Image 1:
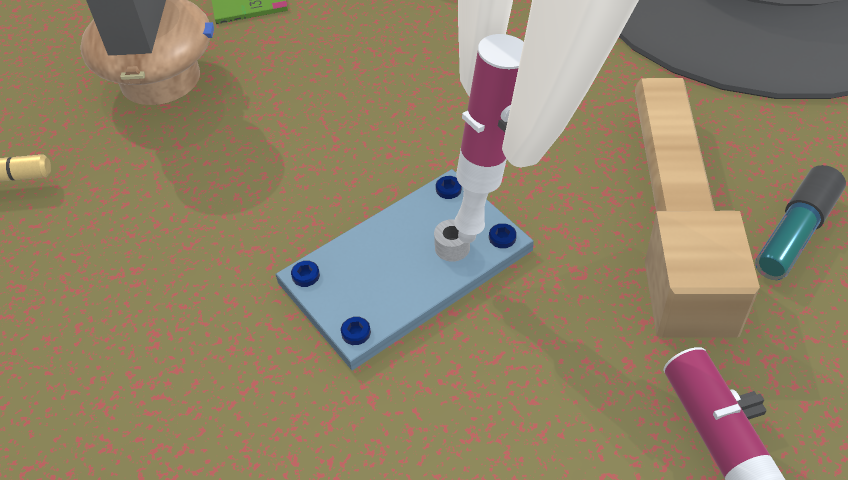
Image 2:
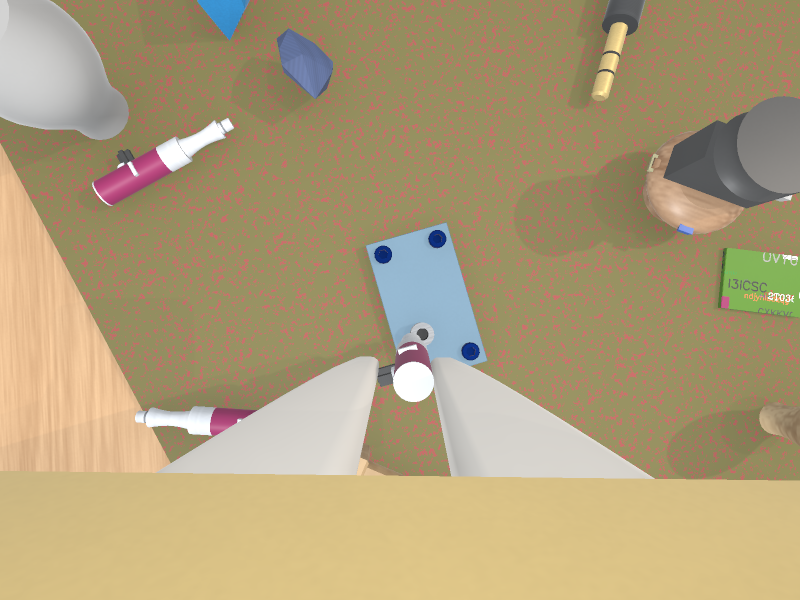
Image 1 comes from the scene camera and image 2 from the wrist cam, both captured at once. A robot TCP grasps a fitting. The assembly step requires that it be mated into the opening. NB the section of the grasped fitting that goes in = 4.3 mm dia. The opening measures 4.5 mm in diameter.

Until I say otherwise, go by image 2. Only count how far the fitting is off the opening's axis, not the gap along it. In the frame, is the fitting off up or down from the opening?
down
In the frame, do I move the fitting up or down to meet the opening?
up
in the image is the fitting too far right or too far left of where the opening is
too far left
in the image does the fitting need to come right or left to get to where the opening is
right
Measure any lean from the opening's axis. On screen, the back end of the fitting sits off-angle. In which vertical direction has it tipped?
Down
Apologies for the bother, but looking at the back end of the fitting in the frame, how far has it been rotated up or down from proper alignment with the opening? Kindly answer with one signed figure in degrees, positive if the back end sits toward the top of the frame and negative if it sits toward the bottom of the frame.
-8°
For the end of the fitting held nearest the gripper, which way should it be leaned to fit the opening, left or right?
right
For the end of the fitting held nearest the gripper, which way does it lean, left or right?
left
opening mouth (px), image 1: (451, 232)
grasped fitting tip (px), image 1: (466, 236)
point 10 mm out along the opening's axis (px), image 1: (451, 205)
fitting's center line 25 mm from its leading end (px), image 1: (481, 162)
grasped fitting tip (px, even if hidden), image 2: (411, 340)
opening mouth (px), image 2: (422, 334)
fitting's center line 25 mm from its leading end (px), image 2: (412, 355)
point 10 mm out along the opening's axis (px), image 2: (424, 335)
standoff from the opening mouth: 2 mm
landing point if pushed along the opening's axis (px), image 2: (410, 340)
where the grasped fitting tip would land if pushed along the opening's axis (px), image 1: (467, 242)
